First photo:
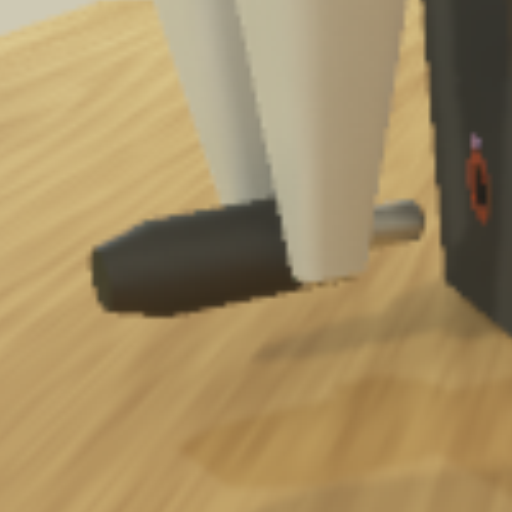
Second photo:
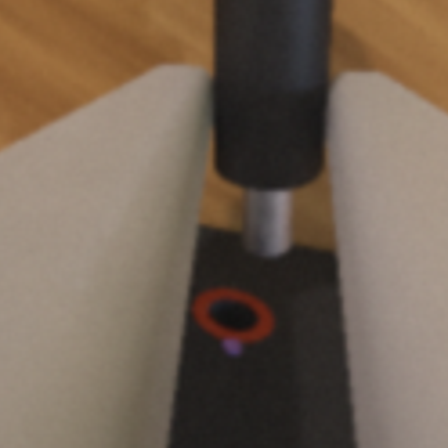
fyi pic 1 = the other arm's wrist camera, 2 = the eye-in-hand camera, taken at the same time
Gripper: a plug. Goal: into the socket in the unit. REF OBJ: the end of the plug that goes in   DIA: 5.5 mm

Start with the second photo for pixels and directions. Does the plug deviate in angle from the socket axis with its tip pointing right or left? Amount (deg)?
Right, 12°
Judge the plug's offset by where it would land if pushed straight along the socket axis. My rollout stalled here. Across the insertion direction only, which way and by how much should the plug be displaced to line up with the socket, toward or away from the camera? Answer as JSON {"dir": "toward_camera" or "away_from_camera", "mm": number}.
{"dir": "toward_camera", "mm": 3.8}
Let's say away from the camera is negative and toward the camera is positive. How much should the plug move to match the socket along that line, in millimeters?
+3.8 mm
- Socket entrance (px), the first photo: [479, 186]
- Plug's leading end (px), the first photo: [419, 218]
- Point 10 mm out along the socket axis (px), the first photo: [404, 196]
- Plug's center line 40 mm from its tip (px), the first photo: [122, 275]
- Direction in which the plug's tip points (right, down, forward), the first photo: [0.89, -0.20, 0.41]
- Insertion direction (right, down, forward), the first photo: [0.96, -0.15, 0.22]
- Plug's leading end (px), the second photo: [266, 247]
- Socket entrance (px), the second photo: [233, 315]
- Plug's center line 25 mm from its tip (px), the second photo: [272, 43]
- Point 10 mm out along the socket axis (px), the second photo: [252, 246]
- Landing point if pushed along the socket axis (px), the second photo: [251, 300]
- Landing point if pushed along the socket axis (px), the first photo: [477, 210]
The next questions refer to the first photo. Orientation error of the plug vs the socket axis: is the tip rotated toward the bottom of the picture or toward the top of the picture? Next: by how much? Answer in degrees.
Up, 3°
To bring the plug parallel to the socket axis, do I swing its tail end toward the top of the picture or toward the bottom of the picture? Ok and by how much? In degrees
Up, 3°
